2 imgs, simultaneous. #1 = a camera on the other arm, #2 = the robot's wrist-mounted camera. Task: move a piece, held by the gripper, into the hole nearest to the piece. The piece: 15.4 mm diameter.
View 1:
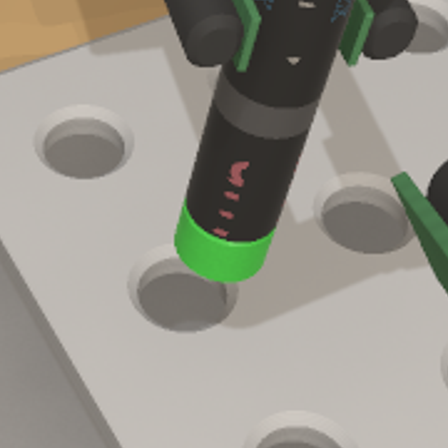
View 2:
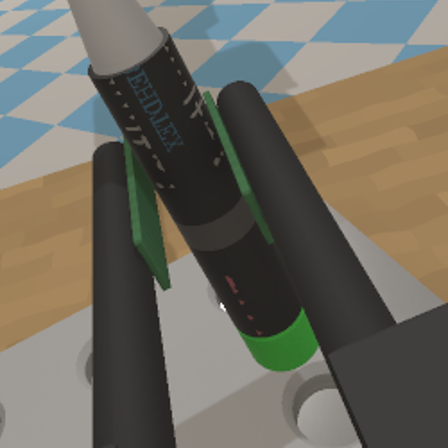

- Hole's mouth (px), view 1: (182, 286)
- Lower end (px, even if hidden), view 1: (218, 250)
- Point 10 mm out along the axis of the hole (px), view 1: (186, 250)
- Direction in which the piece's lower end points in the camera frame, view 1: [-0.12, 0.73, 0.67]
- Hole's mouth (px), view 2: (328, 402)
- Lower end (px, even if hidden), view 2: (286, 339)
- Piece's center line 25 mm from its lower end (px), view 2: (238, 252)
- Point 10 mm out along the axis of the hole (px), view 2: (317, 367)
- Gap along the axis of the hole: 14.6 mm
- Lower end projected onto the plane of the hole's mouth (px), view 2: (302, 389)
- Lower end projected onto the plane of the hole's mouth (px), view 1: (212, 302)
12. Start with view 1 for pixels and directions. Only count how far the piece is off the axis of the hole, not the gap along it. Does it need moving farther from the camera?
Yes.
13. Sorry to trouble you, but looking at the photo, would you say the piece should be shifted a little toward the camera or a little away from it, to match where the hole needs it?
away
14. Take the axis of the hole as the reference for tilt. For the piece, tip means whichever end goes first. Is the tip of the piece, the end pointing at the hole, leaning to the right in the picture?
No
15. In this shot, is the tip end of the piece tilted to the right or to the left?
It's tilted to the left.
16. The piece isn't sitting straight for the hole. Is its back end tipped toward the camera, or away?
Away
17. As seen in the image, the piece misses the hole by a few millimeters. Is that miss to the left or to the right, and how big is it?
To the right, 5.4 mm
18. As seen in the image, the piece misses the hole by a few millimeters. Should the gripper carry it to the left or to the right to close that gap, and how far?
To the left, 5.4 mm
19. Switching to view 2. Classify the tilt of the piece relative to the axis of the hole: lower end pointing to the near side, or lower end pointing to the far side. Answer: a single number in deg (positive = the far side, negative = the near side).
1
